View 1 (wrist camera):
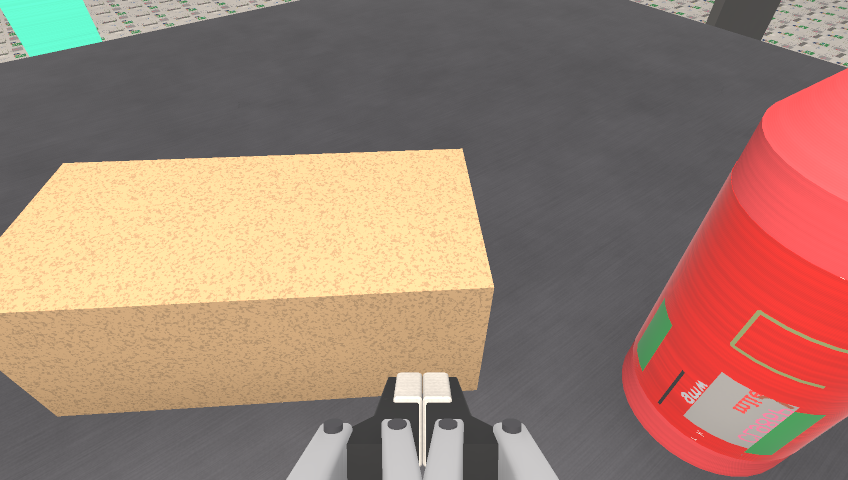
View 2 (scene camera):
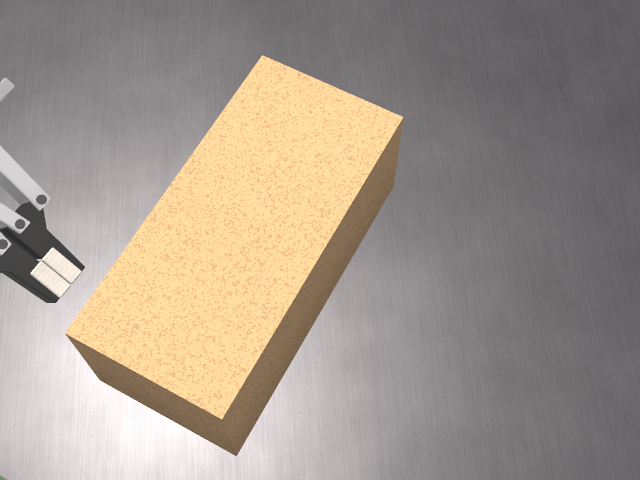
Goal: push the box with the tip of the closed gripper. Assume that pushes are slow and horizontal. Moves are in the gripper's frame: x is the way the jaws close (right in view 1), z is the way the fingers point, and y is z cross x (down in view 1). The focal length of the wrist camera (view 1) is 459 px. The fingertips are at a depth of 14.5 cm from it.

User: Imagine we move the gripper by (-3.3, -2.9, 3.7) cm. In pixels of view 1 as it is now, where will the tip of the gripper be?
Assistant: (336, 288)

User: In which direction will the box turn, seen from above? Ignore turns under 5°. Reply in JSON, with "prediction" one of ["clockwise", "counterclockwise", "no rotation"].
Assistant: {"prediction": "counterclockwise"}

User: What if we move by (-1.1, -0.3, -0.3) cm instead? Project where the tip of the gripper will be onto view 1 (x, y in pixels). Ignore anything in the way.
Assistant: (388, 398)

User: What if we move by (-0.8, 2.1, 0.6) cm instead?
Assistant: (398, 457)
